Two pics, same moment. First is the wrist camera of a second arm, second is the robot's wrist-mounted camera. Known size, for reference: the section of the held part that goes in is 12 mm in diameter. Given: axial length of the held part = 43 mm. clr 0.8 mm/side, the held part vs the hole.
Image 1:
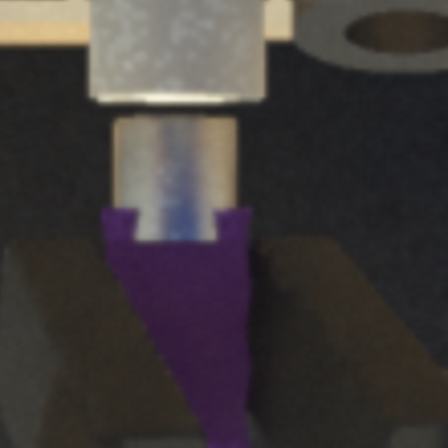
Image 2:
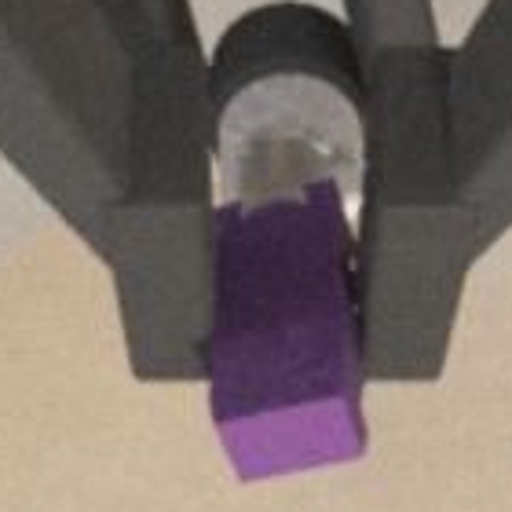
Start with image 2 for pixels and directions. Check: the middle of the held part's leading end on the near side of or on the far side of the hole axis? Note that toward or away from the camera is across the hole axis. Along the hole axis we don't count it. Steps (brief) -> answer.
Image 2: leading end at (284, 179), hole at (291, 185)
Image 1: leading end at (175, 118), hole at (177, 97)
Let g be the gap along the axis, d the offset away from image 2's camera, and s the offset to the right in image 2
s ≈ -0.8 mm
In image 2 it looks -0.7 mm out along the axis: 0.59 g + 0.8 d = -0.7
In image 1 it looks 2.0 mm out along the axis: 1.0 g + 0.04 d + 0.01 s = 2.0
Solving: g = 2.1 mm, d = -2.4 mm
Answer: Near side
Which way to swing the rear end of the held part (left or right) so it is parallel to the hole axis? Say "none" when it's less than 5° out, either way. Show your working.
Leading end at (284, 179)
30 mm back along its center line: (287, 352)
If it were straight, that would be at (287, 352)
The difference has a component of 0.0 px right
At about 9.45 px/mm, that's 0.0 / 9.45 = 0.0 mm
Its rear end leans asin(0.0 / 30) = 0° that way
Answer: none
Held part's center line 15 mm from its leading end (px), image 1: (175, 271)
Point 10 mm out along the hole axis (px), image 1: (176, 198)
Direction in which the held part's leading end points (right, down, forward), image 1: [0.00, -1.00, -0.04]
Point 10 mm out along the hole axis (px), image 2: (292, 238)
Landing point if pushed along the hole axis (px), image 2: (284, 168)
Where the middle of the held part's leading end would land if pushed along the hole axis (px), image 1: (176, 96)
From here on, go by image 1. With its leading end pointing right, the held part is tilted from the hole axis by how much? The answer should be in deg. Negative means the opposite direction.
0
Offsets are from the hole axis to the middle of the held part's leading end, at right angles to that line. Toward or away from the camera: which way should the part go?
Away from the camera
